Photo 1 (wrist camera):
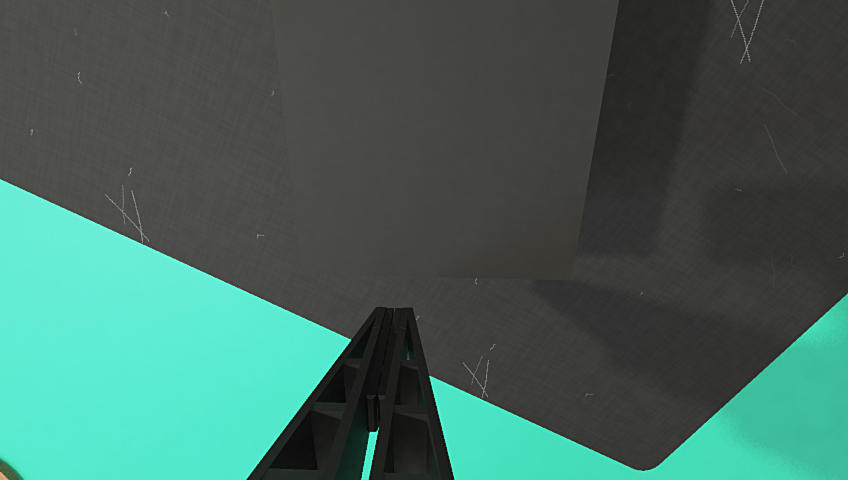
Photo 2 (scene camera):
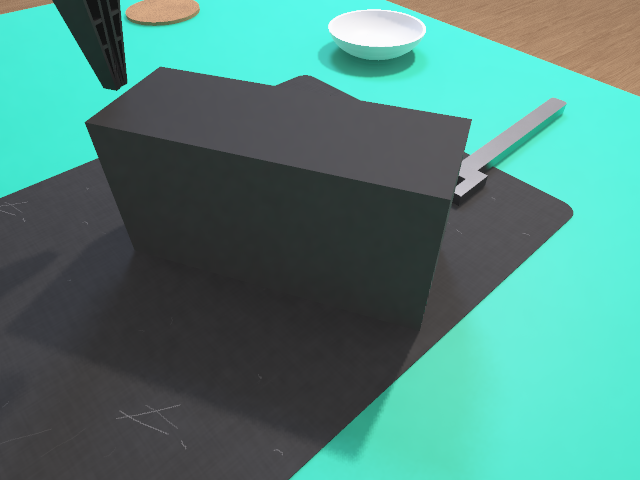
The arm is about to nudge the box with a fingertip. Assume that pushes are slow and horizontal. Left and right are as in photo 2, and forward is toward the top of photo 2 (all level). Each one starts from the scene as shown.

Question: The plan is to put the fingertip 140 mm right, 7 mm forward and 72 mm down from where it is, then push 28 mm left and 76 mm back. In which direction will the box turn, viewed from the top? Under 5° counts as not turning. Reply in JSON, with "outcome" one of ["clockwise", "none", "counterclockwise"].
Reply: {"outcome": "clockwise"}

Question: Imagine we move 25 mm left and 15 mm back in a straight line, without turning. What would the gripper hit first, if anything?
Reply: Nothing

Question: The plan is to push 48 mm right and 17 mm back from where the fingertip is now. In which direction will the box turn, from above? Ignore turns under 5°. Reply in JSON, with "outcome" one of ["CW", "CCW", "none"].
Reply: {"outcome": "none"}

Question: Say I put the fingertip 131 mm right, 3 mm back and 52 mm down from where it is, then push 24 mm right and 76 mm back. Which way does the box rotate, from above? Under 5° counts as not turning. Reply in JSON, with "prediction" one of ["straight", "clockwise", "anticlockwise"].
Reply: {"prediction": "clockwise"}

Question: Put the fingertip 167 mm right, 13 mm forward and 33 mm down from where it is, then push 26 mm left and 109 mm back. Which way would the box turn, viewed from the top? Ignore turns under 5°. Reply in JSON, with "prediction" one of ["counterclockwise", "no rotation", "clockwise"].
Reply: {"prediction": "clockwise"}

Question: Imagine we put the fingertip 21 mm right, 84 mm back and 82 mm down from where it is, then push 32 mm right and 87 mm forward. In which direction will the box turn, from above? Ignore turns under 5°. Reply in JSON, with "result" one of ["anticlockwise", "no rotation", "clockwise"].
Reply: {"result": "clockwise"}

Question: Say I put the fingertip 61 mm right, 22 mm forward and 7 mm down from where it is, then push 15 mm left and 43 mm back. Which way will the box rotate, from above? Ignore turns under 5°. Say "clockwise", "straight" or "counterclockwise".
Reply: counterclockwise

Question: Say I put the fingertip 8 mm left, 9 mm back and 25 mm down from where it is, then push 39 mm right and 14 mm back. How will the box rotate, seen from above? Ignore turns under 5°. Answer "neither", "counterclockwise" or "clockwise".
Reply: neither

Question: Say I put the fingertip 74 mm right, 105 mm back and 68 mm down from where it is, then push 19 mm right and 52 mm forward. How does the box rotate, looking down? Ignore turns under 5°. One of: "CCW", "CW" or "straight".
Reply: straight

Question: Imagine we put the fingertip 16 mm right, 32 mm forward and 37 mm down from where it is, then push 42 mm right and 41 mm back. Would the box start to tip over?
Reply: No.

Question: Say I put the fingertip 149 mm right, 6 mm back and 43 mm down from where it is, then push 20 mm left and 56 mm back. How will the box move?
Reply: It slides, and turns clockwise by about 25° (seen from above).
